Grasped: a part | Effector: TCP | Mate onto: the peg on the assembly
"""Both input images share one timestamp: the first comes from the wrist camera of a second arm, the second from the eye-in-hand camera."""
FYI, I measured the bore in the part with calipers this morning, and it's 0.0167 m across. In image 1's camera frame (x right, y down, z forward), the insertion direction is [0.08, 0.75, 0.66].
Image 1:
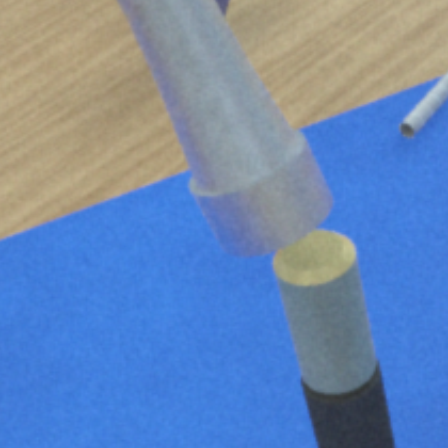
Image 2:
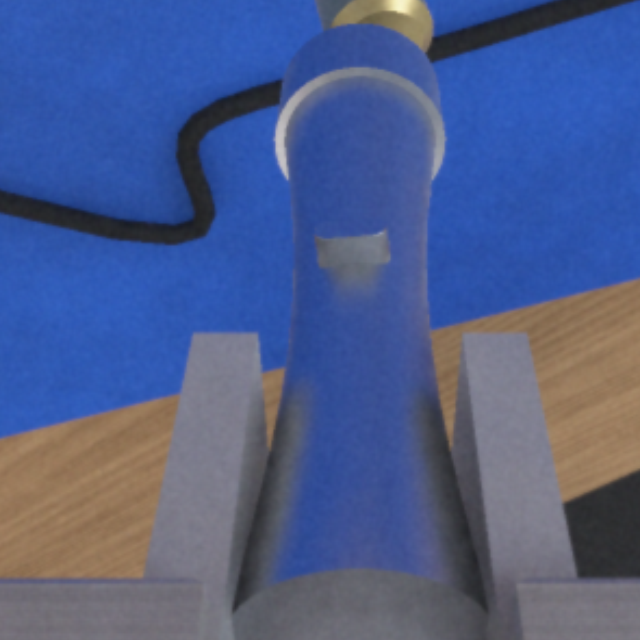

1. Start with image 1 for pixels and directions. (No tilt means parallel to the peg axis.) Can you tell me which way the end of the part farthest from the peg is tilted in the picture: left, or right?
Left
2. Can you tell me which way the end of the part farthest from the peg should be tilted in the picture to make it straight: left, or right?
Right
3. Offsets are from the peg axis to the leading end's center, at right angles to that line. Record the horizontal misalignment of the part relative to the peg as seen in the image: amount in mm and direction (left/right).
5.1 mm left
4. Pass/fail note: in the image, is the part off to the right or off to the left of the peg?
Off to the left
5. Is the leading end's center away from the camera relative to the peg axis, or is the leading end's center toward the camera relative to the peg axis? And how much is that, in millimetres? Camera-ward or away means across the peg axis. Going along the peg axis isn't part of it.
Toward, 1.6 mm
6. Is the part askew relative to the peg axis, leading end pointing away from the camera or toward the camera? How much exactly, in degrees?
Toward, 11°
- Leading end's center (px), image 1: [277, 222]
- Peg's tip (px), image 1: [312, 249]
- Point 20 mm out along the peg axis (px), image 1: [293, 164]
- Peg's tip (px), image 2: [383, 45]
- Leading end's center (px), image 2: [360, 96]
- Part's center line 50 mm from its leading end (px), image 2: [360, 336]
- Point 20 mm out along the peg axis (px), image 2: [412, 136]
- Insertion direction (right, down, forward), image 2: [-0.18, -0.76, 0.62]
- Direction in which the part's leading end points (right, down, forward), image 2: [0.00, -0.62, 0.78]
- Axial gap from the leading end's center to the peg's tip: 9.4 mm
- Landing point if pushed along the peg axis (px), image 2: [348, 55]
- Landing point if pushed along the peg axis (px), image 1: [287, 260]
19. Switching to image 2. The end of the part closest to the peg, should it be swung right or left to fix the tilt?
It should be swung left.
